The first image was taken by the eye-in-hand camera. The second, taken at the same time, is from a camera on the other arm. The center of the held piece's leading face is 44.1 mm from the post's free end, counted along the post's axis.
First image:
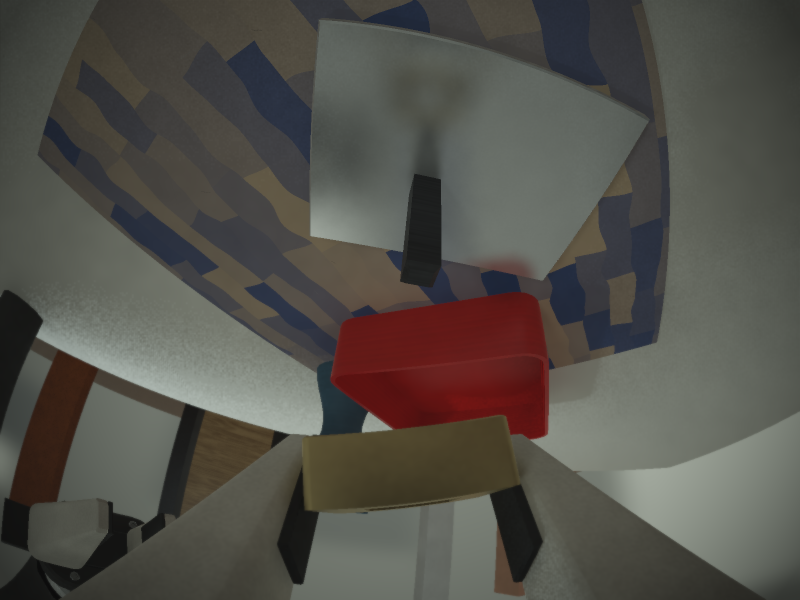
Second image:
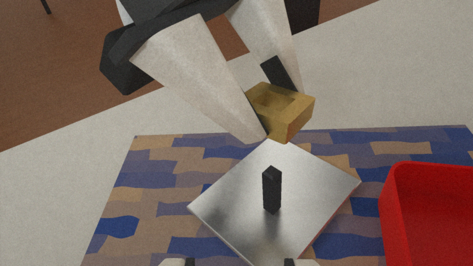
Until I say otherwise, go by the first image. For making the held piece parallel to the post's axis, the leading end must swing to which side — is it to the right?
yes

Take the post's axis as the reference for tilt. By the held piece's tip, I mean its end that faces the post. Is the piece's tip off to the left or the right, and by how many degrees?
The left, 11°

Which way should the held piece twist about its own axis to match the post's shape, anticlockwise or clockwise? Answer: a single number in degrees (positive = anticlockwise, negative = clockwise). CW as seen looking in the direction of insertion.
-10

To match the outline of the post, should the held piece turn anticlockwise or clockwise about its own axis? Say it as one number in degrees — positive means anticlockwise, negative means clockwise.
-10

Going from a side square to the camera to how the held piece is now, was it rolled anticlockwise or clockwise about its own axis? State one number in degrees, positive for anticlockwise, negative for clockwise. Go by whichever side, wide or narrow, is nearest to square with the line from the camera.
-2

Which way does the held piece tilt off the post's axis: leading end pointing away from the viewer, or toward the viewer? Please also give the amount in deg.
1 degree toward

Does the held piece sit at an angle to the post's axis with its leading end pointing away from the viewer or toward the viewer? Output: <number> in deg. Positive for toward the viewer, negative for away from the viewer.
1

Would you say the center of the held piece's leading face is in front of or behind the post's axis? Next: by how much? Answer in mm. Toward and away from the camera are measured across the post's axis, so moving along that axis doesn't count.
0 mm

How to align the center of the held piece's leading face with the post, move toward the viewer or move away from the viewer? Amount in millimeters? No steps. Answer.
0 mm
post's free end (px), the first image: [419, 278]
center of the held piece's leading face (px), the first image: [403, 448]
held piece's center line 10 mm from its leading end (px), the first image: [410, 496]
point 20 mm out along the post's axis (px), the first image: [415, 344]
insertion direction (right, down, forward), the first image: [0.08, -0.80, 0.59]
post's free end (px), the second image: [271, 170]
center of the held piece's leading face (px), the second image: [271, 119]
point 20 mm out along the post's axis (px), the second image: [271, 149]
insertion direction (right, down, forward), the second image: [0.09, 0.74, 0.67]
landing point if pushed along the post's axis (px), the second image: [271, 172]
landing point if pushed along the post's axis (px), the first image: [416, 279]
